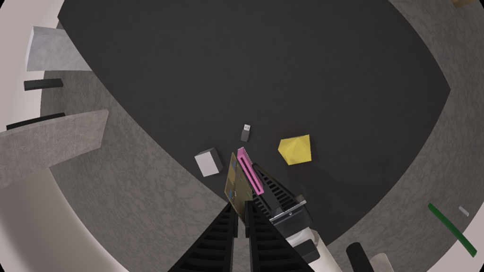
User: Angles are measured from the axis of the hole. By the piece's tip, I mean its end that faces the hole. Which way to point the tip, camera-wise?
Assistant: Away from the camera.
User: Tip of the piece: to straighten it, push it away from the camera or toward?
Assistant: Away
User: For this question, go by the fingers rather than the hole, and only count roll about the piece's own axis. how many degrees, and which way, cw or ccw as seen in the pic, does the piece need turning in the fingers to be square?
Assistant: 24.2° cw
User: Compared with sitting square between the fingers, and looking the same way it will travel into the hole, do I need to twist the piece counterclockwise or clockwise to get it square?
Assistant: clockwise
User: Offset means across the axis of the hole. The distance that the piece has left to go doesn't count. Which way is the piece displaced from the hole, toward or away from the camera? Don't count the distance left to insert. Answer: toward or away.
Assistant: toward
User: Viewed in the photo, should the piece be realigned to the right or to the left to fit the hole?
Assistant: Right
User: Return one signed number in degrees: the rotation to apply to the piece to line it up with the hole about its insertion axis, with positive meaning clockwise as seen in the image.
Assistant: -3.2
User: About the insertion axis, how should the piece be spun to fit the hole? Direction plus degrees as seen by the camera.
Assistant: CCW 3.2°
